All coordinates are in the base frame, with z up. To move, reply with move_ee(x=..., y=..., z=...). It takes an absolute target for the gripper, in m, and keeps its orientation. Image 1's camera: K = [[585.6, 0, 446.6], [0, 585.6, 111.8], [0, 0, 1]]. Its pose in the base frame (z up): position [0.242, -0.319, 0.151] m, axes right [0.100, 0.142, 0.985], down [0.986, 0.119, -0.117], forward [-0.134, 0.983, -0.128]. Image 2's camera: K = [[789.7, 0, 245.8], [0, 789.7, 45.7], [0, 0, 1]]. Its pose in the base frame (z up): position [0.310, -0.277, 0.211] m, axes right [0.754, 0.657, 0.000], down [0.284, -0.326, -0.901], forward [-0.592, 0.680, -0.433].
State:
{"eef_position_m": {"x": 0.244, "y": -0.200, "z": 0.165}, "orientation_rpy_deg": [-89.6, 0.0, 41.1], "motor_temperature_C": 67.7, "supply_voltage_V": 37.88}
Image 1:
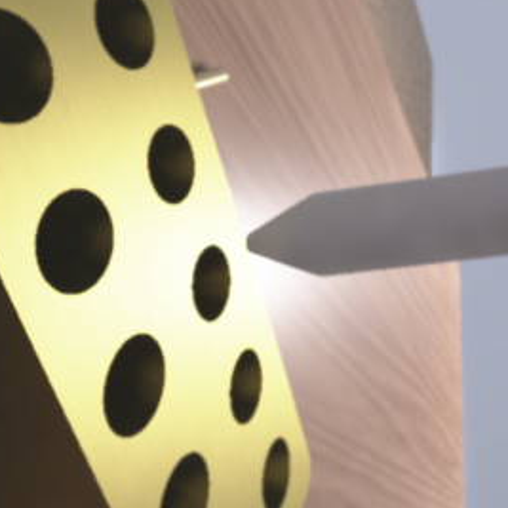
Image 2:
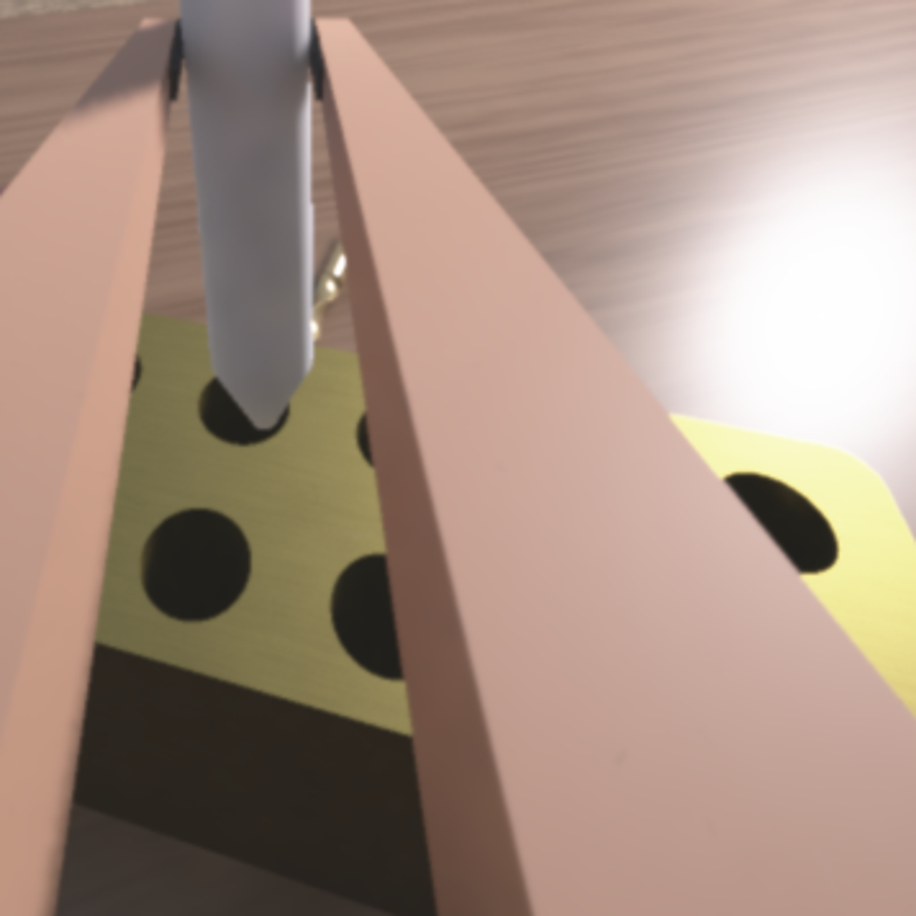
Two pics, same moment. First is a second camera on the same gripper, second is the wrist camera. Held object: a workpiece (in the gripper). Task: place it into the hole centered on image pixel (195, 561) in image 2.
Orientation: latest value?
[-89.6, 0.0, 41.1]
